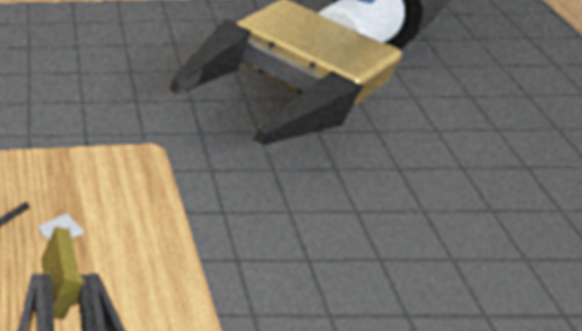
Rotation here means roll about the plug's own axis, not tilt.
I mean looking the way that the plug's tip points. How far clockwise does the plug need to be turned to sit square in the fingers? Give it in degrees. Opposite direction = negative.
-17
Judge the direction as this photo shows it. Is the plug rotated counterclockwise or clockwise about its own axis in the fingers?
Clockwise
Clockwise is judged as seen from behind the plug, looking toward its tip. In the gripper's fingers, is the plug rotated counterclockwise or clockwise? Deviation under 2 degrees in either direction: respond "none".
Clockwise
